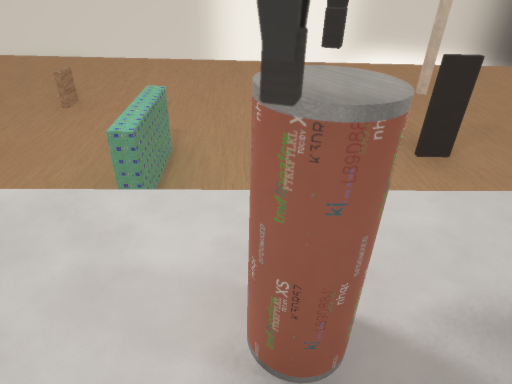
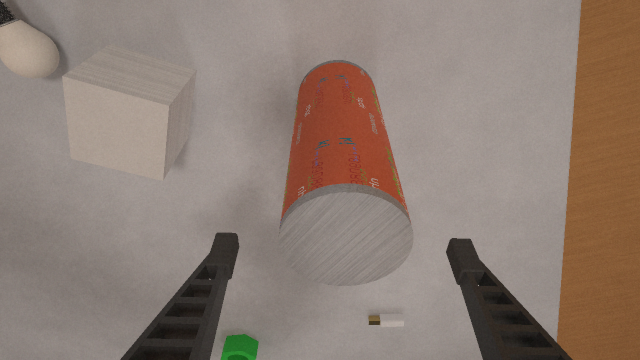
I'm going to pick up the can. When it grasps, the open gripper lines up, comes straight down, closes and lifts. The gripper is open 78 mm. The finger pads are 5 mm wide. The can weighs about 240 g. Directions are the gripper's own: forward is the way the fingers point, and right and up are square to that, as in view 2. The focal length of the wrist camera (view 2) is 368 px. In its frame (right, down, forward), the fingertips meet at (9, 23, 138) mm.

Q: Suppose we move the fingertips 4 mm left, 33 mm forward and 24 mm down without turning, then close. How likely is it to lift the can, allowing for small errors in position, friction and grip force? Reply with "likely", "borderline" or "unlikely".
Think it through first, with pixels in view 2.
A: Open fingertips: (247, 224) and (409, 228)
Their height above the table: 106 mm
Way in: clear.
The fingers overlap it by 28 mm from their tips.
They meet a corner or a slope.
That's too steep for friction to hold.
Answer: unlikely

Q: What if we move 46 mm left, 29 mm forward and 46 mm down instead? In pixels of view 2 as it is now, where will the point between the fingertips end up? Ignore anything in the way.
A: (245, 260)

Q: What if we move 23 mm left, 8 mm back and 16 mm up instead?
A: (277, 225)

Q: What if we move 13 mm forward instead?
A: (341, 217)

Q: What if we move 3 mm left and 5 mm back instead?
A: (334, 252)

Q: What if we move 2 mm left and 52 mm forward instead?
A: (335, 162)

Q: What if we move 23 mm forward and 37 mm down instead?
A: (336, 260)

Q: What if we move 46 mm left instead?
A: (221, 239)
